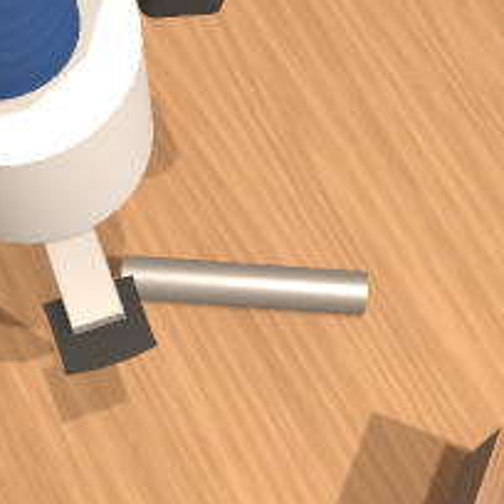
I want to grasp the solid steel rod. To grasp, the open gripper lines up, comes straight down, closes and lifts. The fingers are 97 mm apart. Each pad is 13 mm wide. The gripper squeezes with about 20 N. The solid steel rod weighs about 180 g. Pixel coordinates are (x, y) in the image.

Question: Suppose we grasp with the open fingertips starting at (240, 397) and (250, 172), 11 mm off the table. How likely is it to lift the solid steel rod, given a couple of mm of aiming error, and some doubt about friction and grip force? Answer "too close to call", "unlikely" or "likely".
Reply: too close to call
